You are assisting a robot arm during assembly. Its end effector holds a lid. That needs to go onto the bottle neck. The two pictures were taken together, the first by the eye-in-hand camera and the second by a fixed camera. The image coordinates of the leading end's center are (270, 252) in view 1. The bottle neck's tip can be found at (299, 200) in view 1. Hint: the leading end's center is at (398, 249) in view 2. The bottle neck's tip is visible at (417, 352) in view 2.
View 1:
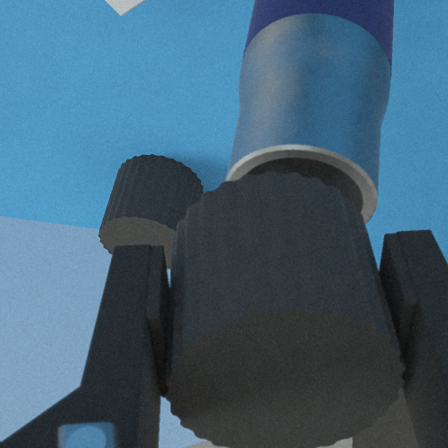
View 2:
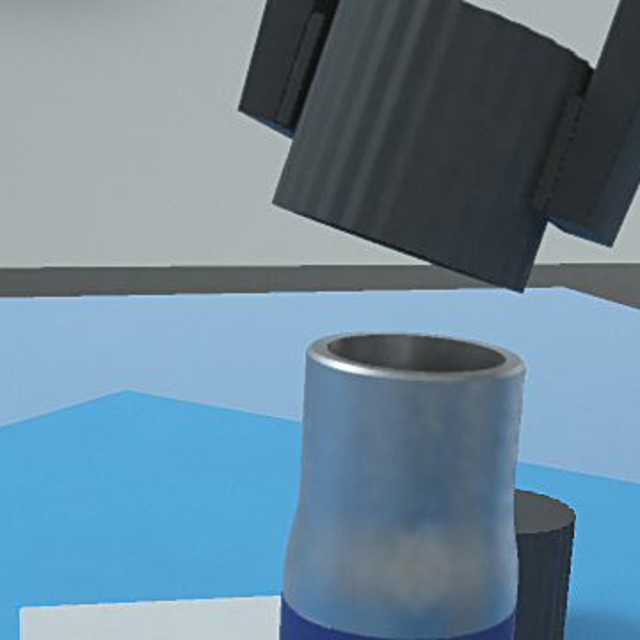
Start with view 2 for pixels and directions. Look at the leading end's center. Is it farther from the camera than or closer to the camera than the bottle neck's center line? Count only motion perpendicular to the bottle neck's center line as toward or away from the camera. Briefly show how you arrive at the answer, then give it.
View 2: leading end at (398, 249), bottle neck at (417, 352)
View 1: leading end at (270, 252), bottle neck at (299, 200)
Let g be the gap along the axis, d the offset away from view 2's camera, and s the offset to the right in view 2
s ≈ -3.4 mm
In view 2 it looks 13.8 mm out along the axis: 0.98 g + 0.2 d = 13.8
In view 1 it looks 9.9 mm out along the axis: 0.78 g - 0.57 d - 0.24 s = 9.9
Solving: g = 13.5 mm, d = 2.6 mm
Answer: farther
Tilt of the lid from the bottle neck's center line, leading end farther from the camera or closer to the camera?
closer
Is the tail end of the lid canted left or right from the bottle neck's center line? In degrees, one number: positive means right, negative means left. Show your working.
Leading end at (398, 249)
30 mm back along its center line: (471, 39)
If it were straight, that would be at (413, 22)
The difference has a component of 59.4 px right
At about 7.54 px/mm, that's 59.4 / 7.54 = 7.9 mm
Its tail end leans asin(7.9 / 30) = 15° that way, so its leading end points left
Answer: 15
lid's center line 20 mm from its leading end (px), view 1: (279, 334)
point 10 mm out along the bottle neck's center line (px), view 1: (294, 242)
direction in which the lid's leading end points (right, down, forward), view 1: [-0.07, -0.69, 0.72]
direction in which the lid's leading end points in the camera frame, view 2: [-0.33, 0.94, 0.06]
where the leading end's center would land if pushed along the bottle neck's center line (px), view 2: (392, 346)
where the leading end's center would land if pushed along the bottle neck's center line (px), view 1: (278, 194)
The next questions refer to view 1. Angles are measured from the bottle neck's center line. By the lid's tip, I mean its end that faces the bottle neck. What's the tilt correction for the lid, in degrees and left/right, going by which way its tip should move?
10° right
